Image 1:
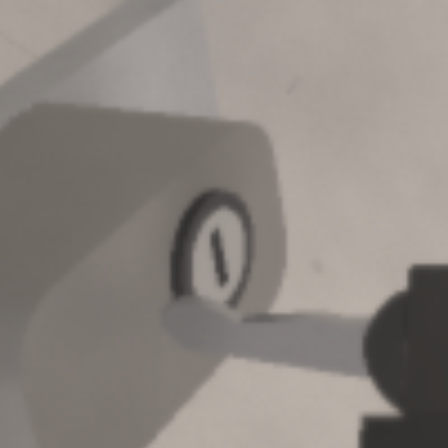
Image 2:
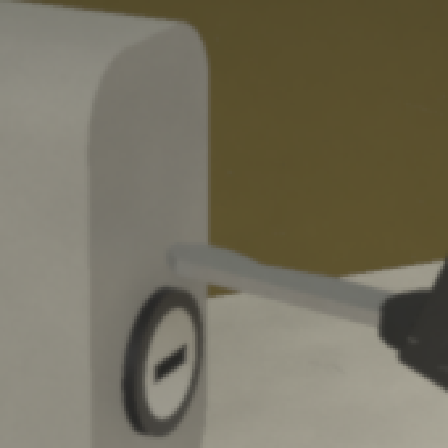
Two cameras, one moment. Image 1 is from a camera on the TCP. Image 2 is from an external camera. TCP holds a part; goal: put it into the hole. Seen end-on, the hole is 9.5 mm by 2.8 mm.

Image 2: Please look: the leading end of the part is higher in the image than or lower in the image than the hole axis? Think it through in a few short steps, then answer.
Tip at (171,252), hole at (170,363)
Gap along the axis ≈ 0.3 mm
Pushed straight in, it lands at (169,252)
Its miss has a component of 109.4 px toward the top of the picture
Scale that way ≈ 7.62 px/mm
Offset = 109.4 / 7.62 = 14.4 mm
Answer: Higher
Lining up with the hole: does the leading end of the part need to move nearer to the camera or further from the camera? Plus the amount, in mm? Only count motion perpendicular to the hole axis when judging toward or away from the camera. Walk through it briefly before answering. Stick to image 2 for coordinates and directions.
Image 2: tip at (171,252), hole at (170,363)
Image 1: tip at (164,316), hole at (218,258)
Let g be the gap along the axis, d the offset away from image 2's camera, and s the offset downward in image 2
s ≈ -14.4 mm
In image 2 it looks -2.5 mm out along the axis: 0.91 g + 0.42 d + 0.01 s = -2.5
In image 1 it looks 9.3 mm across the axis (down is positive): -0.97 d - 0.22 s = 9.3
Solving: g = 0.3 mm, d = -6.3 mm
Answer: Further, 6.3 mm
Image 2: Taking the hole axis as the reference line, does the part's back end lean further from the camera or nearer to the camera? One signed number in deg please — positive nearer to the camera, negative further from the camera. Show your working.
Tip at (171,252)
30 mm back along its center line: (380,307)
If it were straight, that would be at (384,288)
The difference has a component of 0.6 px further from the camera
At about 2.77 px/mm, that's 0.6 / 2.77 = 0.2 mm
Its back end leans asin(0.2 / 30) = 0° that way
Answer: 0
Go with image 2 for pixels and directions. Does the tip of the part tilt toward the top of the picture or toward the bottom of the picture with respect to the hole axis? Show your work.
Tip at (171,252)
30 mm back along its center line: (380,307)
If it were straight, that would be at (384,288)
The difference has a component of 19.9 px toward the bottom of the picture
At about 7.97 px/mm, that's 19.9 / 7.97 = 2.5 mm
Its back end leans asin(2.5 / 30) = 5° that way, so its tip points toward the top of the picture
Answer: Up
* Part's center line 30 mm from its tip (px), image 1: (361,346)
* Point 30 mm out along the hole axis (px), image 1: (401,288)
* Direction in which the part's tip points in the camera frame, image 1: [-0.95, -0.15, 0.26]
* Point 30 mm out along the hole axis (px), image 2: (378,402)
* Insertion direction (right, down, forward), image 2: [-0.90, -0.19, 0.38]
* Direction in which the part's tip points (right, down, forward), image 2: [-0.89, -0.27, 0.37]
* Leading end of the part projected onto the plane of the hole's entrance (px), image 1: (163,316)
